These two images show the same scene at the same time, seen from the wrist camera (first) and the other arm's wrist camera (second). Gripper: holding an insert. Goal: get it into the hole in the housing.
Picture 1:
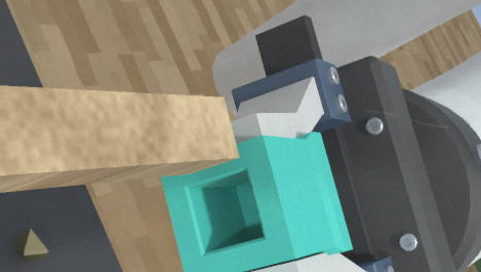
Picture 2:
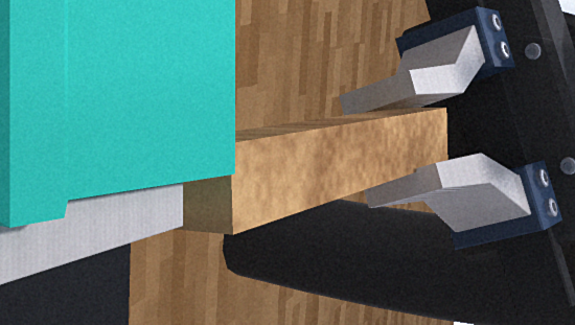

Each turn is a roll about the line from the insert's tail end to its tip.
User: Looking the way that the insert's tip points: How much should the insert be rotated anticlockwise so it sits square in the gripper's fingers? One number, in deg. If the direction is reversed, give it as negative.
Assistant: -17
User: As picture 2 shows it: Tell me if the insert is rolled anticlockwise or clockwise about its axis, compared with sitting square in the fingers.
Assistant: Clockwise
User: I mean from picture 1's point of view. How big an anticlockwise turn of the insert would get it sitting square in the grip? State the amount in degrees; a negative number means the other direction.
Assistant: -17
